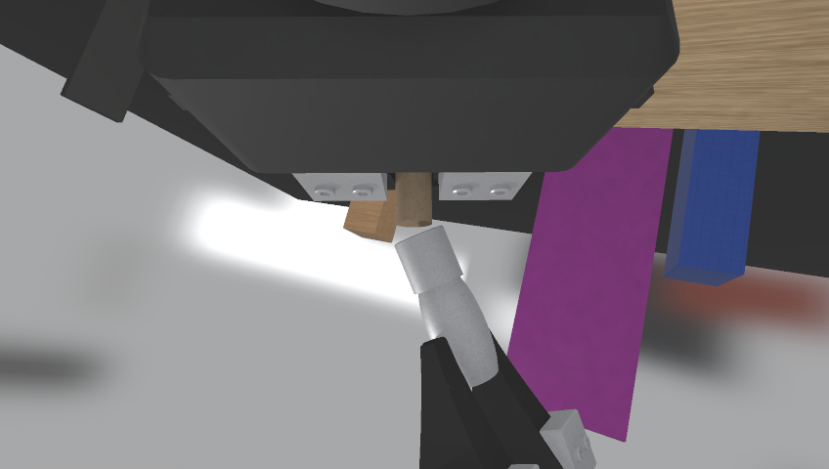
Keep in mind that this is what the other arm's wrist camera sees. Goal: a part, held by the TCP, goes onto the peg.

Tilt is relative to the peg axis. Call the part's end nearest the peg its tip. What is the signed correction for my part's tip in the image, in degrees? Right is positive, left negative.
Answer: 22°
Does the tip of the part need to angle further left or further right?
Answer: Further right
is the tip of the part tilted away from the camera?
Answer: no
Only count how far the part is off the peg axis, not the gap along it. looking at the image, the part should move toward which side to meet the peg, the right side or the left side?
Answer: the left side
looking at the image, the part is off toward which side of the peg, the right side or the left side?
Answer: the right side
